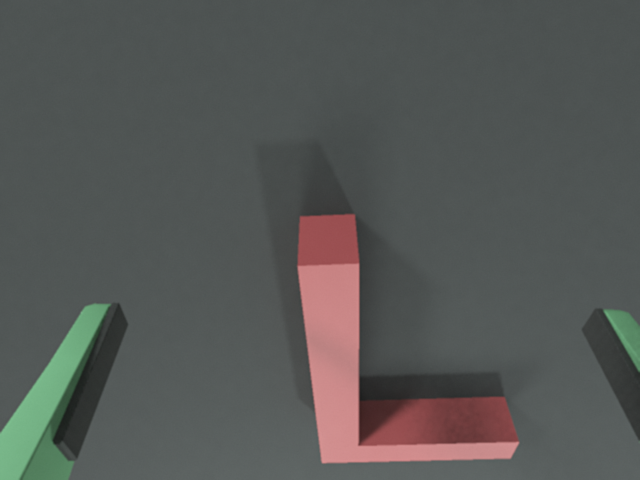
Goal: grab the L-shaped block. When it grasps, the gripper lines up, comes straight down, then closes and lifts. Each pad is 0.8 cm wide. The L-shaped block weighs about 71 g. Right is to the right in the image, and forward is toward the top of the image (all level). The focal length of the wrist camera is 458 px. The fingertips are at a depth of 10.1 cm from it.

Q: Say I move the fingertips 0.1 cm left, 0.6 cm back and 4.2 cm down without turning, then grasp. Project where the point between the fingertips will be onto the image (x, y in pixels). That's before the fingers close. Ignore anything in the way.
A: (342, 216)

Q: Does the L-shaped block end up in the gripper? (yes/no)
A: no

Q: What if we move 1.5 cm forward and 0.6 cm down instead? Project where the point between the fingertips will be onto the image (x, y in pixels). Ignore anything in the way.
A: (359, 245)

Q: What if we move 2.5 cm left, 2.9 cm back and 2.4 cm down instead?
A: (265, 314)
